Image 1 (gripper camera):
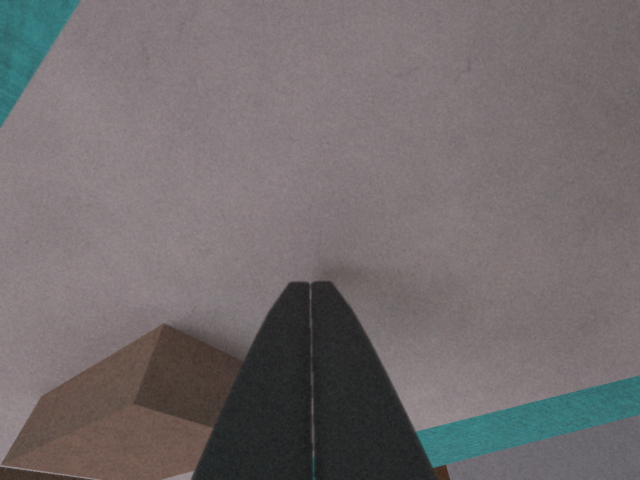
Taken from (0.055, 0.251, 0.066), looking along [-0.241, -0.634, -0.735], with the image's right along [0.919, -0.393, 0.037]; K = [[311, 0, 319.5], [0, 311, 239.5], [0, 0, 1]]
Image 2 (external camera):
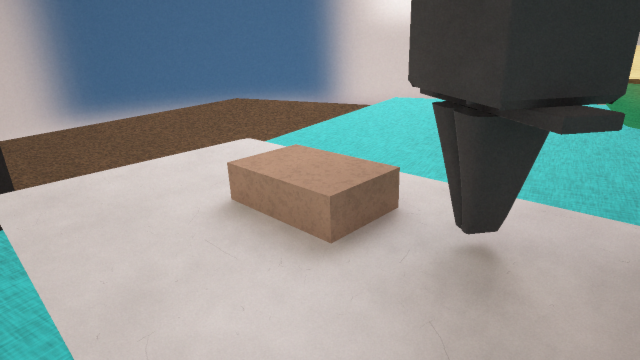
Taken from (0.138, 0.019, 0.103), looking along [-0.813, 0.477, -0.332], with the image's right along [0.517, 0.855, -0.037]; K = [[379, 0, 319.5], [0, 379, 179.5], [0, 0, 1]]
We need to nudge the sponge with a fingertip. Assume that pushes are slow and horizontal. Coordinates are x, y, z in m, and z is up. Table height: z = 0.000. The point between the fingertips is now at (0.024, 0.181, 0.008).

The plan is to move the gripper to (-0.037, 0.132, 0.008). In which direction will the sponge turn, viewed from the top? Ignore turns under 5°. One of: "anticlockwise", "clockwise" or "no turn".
clockwise
